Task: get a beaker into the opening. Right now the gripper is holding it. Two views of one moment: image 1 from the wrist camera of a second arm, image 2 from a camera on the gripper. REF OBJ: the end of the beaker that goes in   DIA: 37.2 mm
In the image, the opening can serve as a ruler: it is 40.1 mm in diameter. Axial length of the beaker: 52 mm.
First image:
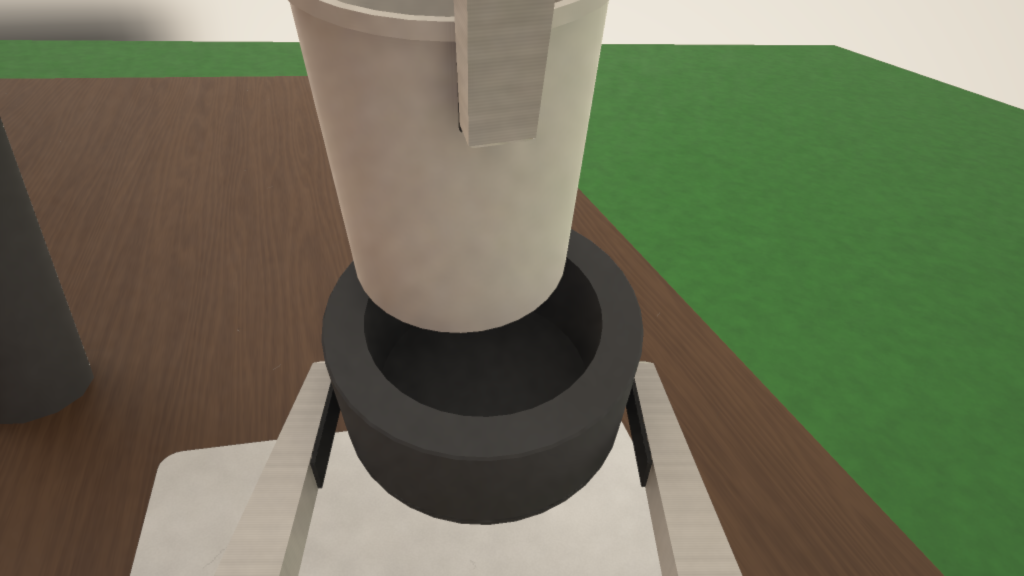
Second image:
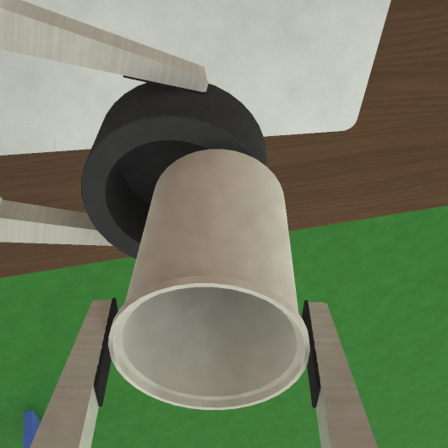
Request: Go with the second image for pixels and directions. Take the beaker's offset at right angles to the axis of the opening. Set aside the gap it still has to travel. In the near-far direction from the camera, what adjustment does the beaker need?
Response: Move it farther from the camera.
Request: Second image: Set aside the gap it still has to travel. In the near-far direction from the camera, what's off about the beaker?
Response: It's too near the camera.
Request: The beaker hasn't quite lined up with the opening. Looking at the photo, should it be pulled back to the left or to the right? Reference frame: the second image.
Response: It should be pulled back to the left.
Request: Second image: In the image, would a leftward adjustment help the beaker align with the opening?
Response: Yes
